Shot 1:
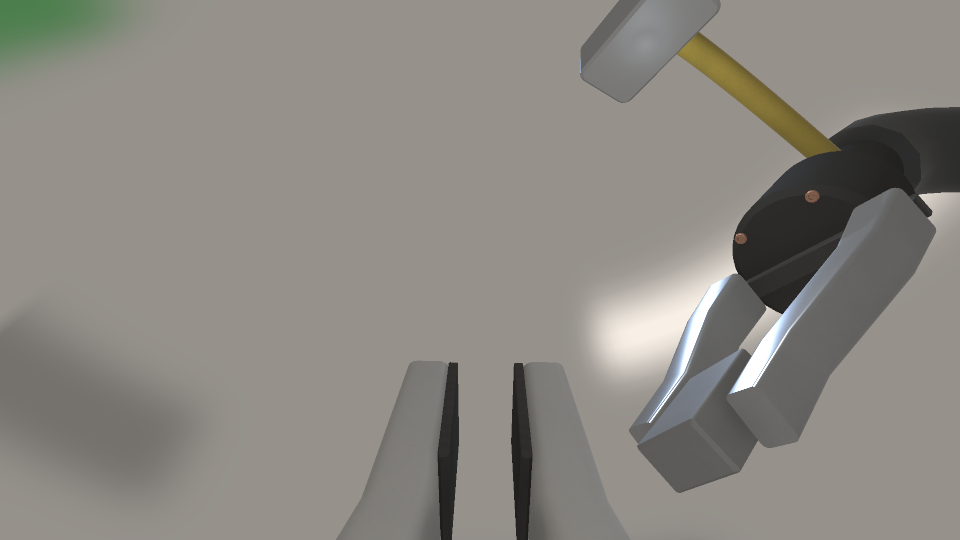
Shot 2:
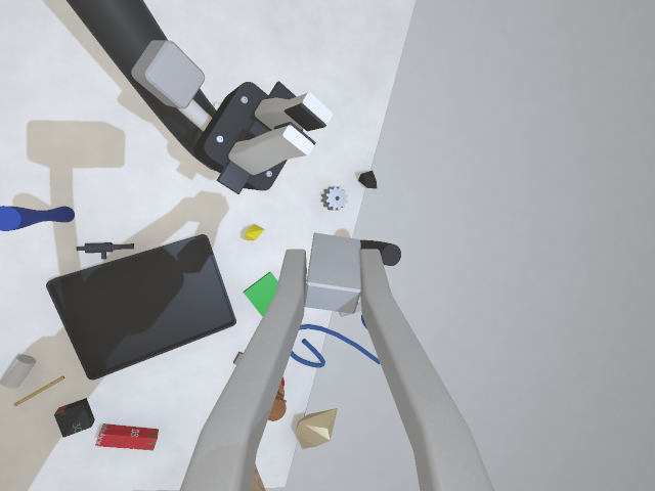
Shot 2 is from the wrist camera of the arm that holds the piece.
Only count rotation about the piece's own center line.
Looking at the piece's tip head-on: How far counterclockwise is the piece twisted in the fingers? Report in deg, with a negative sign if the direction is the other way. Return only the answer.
8.2

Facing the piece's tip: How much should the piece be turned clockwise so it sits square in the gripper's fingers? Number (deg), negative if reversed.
8.2

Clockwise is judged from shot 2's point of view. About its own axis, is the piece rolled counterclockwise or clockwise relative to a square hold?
clockwise

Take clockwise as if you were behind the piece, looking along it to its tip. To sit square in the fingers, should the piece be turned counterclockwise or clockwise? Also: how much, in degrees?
8.2° counterclockwise
